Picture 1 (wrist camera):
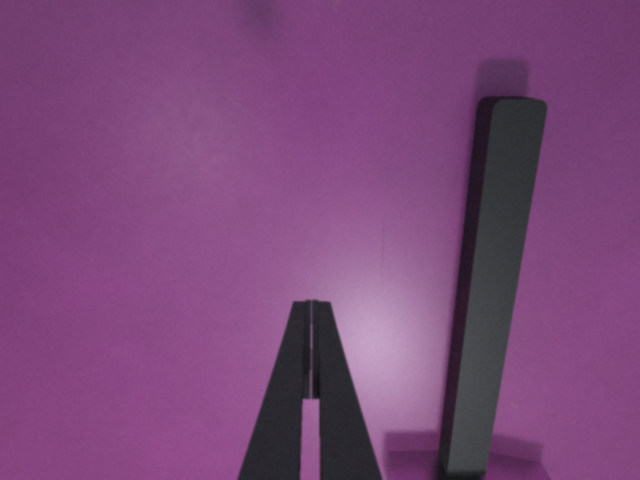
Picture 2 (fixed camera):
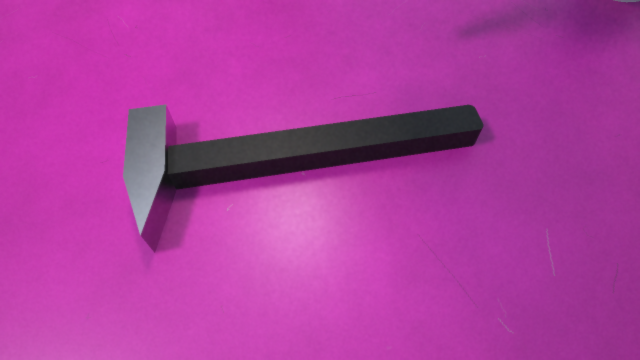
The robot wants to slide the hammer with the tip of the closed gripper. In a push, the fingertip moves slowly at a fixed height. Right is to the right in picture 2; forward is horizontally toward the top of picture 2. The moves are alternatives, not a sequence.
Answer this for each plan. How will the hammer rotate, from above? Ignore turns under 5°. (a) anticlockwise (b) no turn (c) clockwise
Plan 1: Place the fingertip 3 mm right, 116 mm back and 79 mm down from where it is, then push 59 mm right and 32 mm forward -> b
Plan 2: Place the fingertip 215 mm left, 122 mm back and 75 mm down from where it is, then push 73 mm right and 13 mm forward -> b
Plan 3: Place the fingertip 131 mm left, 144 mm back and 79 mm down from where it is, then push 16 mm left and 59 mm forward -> b
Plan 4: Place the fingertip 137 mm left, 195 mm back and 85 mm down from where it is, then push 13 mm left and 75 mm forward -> c
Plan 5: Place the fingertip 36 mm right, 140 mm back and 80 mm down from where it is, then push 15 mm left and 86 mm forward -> a
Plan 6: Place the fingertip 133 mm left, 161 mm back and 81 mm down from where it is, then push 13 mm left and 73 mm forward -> b
